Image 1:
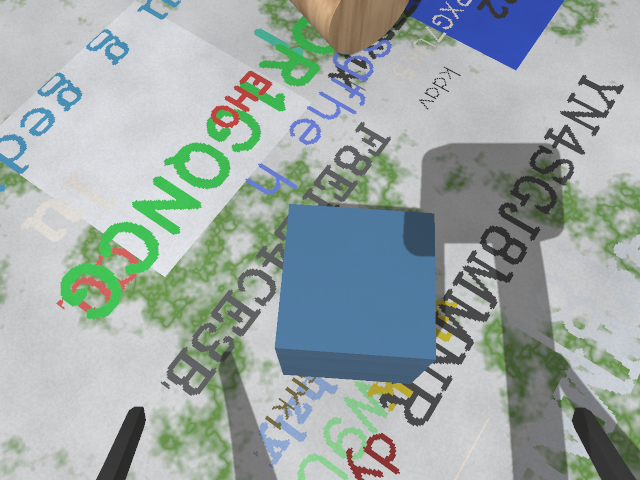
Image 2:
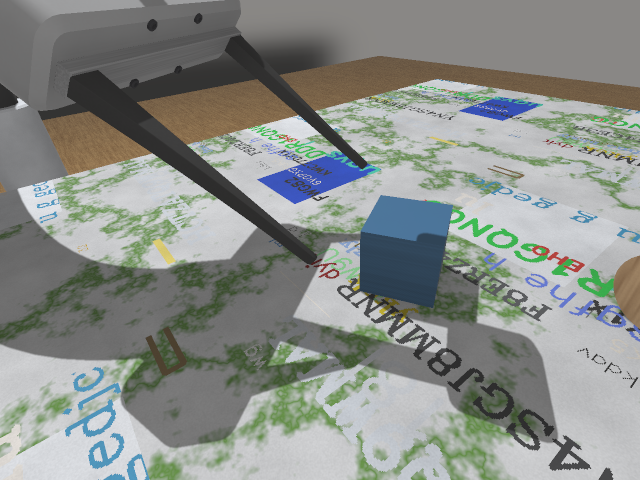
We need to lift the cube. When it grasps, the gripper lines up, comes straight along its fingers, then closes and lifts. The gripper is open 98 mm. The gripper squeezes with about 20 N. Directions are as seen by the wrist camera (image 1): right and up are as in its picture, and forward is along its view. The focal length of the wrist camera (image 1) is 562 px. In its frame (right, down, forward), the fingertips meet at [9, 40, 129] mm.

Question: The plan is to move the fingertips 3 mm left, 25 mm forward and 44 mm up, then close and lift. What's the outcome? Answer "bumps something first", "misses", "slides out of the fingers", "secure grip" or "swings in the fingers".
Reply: secure grip

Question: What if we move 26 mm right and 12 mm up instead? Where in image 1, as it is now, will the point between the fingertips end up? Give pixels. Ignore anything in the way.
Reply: [472, 363]

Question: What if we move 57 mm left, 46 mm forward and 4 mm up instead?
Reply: [165, 356]

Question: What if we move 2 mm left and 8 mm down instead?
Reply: [348, 450]
